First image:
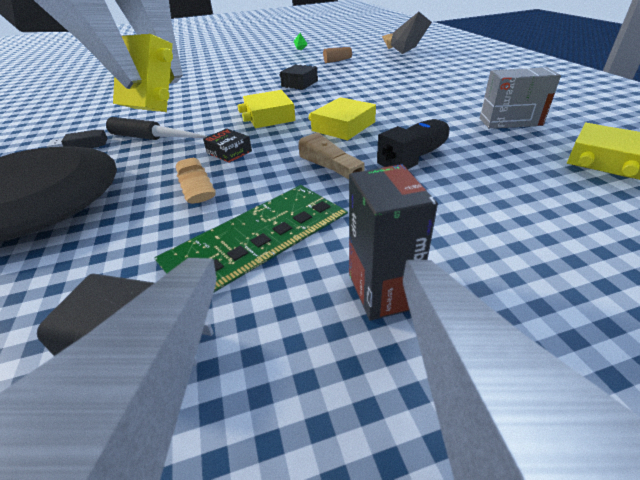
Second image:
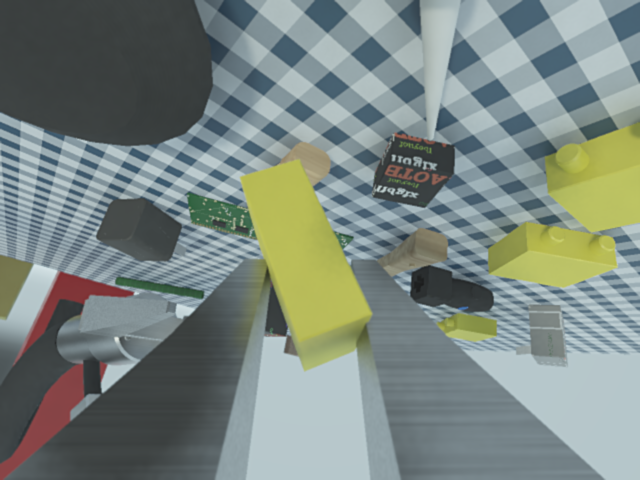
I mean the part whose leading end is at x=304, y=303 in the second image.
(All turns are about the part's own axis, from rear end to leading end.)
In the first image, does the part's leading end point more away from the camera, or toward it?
toward
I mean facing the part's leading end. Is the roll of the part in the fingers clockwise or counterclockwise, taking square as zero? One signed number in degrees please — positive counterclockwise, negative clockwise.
-21
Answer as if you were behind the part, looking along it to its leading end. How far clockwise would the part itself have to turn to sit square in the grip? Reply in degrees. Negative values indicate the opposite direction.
+21
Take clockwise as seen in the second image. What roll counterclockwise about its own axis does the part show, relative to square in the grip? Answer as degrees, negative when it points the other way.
+21
